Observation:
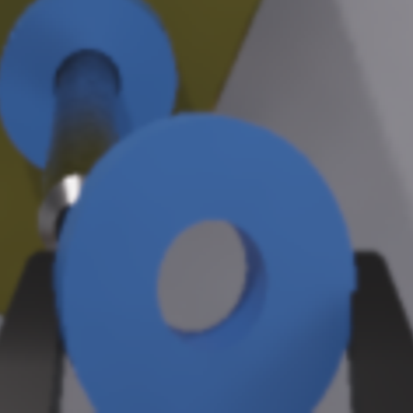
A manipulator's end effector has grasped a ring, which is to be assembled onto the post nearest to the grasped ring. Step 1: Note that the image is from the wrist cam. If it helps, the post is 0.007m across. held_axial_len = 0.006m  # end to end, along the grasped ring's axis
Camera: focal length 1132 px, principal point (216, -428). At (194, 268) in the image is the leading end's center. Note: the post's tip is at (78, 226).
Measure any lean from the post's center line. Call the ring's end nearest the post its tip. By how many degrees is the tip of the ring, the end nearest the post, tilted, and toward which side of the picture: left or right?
9° to the left

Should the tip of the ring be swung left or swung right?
It should be swung right.

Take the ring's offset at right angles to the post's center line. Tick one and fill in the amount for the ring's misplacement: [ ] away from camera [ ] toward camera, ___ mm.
Toward camera, 1.0 mm

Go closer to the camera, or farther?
Farther.

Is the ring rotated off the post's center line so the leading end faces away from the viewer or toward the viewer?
away

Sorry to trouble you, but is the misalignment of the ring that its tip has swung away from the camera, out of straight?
Yes
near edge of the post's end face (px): (77, 200)
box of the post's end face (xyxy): [54, 200, 103, 253]
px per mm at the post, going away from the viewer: 12.7
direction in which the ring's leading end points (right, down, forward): [-0.23, 0.37, 0.90]
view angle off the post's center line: 22°
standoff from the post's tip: 11.9 mm
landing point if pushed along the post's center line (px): (184, 203)
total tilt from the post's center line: 16°
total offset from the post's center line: 9.0 mm
